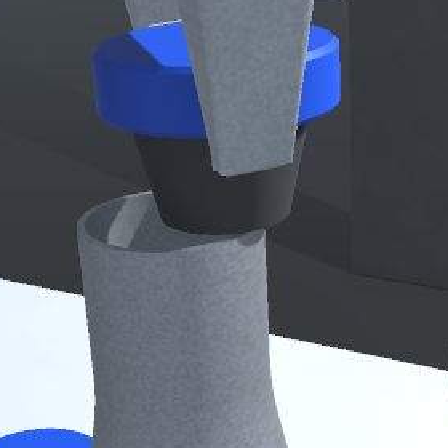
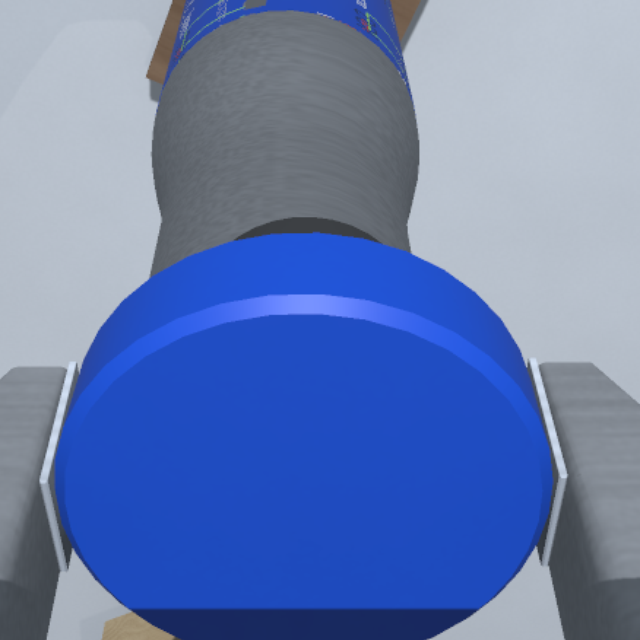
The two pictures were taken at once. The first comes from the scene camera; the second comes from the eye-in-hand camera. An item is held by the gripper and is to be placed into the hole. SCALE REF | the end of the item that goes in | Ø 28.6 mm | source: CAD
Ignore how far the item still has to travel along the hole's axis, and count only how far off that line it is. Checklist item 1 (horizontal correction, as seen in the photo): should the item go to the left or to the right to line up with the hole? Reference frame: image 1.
Left

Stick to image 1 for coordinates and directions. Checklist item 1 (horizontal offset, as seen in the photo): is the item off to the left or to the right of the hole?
Right

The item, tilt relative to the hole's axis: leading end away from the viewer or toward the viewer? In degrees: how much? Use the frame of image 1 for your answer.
toward, 1°

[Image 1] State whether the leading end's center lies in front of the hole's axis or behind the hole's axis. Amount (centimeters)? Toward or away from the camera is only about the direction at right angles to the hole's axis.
in front, 0.08 cm
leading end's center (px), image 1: (225, 212)
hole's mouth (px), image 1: (170, 218)
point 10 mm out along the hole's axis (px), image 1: (165, 162)
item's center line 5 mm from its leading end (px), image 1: (223, 184)
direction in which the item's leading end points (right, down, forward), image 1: [0.04, 0.91, 0.41]
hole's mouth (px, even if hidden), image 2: (281, 380)
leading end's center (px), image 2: (306, 312)
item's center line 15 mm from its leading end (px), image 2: (305, 402)
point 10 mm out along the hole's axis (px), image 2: (280, 440)
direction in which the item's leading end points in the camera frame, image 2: [0.00, -0.58, 0.82]
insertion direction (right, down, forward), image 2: [-0.02, -0.58, 0.82]
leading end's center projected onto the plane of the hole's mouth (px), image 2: (306, 309)
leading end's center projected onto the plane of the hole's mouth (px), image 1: (225, 216)
